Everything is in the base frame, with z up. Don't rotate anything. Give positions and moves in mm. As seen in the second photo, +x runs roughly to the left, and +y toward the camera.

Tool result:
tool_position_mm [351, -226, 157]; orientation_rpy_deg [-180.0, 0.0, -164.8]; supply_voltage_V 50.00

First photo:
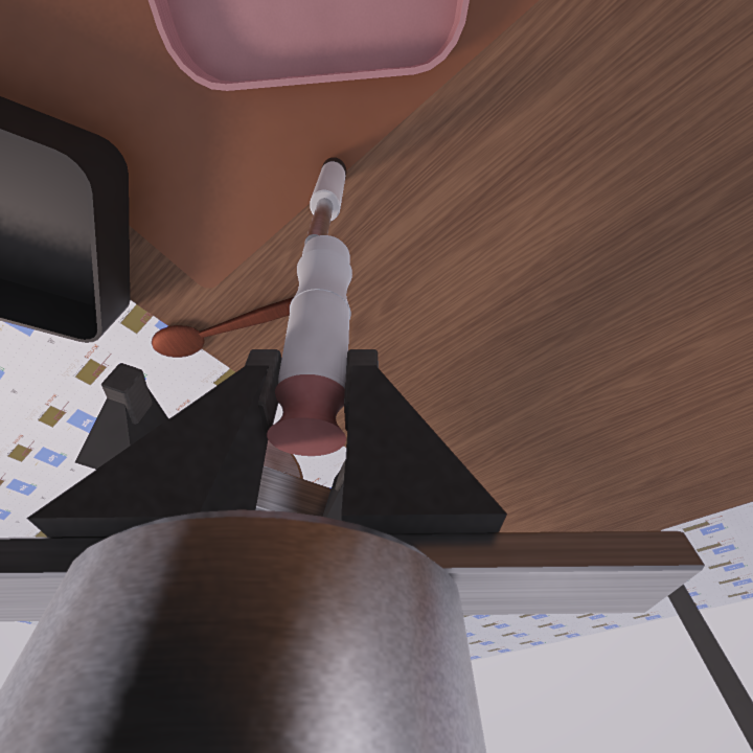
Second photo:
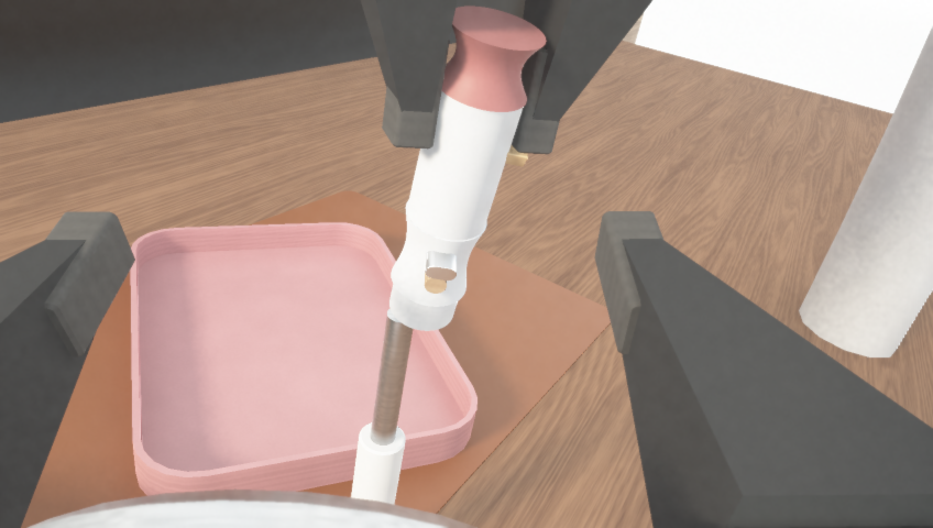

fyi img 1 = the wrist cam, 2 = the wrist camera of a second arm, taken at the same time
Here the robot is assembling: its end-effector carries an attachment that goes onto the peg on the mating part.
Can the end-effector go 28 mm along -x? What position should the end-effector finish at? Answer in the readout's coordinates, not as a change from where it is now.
[323, -226, 157]
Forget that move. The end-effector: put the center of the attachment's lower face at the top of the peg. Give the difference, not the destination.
[5, -1, -4]
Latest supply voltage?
50.00 V
